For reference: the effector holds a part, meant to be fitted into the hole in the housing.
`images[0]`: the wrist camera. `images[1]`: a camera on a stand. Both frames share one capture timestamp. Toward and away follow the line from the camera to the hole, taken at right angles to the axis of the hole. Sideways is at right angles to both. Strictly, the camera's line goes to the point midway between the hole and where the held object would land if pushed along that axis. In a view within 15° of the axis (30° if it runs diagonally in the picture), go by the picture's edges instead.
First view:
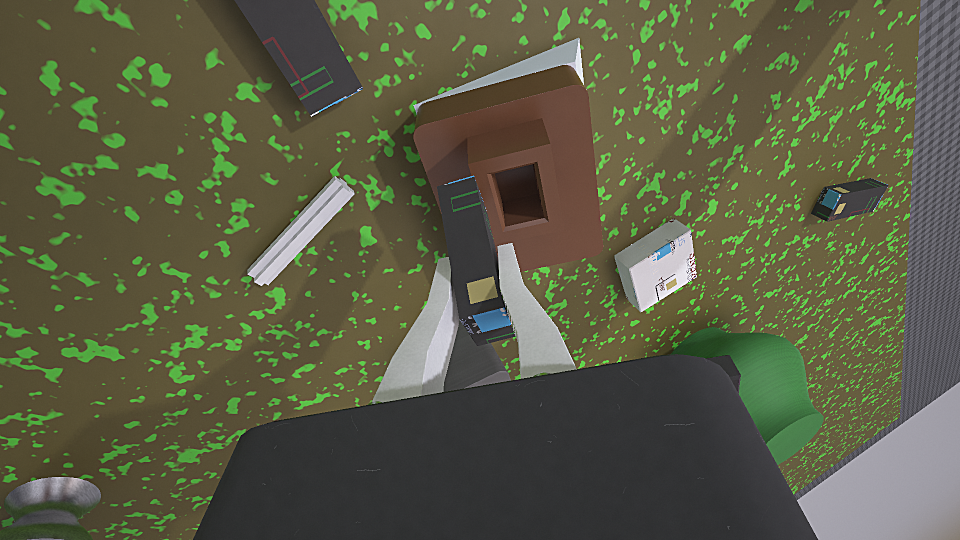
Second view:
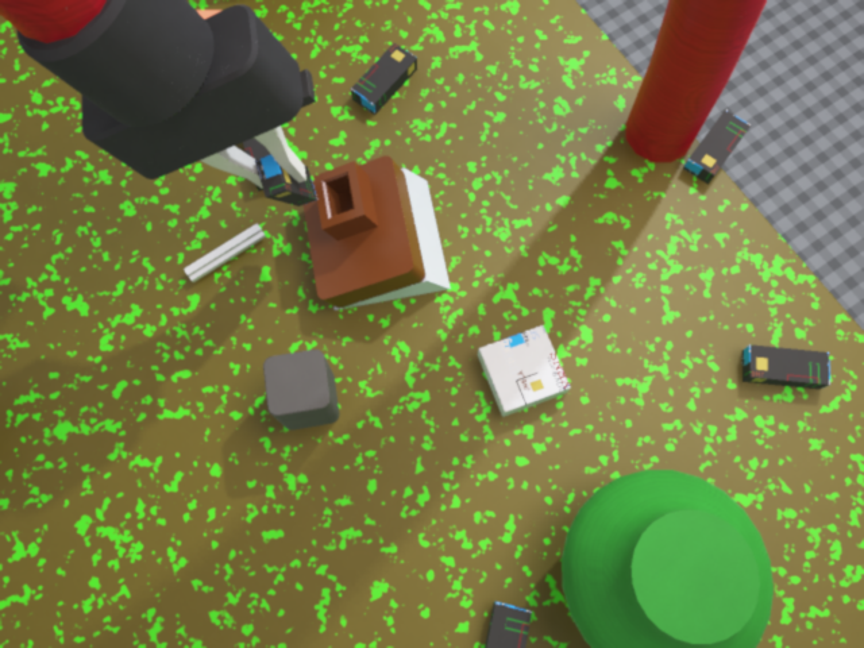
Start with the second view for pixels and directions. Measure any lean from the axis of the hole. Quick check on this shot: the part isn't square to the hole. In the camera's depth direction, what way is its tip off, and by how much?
Away from the camera, 17°
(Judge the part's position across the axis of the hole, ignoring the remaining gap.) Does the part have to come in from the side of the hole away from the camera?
Yes
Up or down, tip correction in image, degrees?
Down 7°
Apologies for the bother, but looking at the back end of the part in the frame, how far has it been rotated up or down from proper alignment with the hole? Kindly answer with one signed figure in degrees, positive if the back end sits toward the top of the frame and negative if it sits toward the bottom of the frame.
-7°
